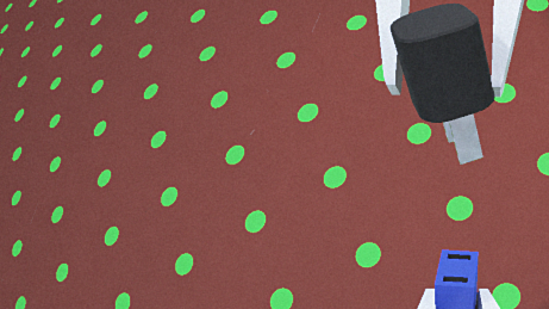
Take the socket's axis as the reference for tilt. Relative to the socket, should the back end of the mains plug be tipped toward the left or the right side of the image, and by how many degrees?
Toward the right side, 12 degrees
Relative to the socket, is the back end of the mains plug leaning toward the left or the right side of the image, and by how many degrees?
Toward the left side, 12 degrees
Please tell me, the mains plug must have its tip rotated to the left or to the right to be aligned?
To the left.
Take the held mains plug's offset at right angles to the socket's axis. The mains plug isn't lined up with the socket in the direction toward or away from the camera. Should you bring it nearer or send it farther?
Farther
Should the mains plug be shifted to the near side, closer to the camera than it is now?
No
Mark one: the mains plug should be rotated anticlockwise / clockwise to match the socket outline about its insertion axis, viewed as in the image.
clockwise
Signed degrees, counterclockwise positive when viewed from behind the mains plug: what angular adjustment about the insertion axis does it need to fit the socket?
-19
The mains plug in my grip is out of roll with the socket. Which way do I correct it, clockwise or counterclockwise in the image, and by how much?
Clockwise, by 19°.
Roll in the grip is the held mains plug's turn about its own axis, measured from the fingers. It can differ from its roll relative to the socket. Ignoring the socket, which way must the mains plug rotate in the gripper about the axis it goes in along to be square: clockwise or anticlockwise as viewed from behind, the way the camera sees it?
clockwise
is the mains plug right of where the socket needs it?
yes
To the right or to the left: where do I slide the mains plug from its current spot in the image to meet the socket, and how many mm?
To the left, 1.9 mm
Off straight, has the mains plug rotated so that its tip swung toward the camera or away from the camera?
Away from the camera
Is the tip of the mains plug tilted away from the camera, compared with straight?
Yes
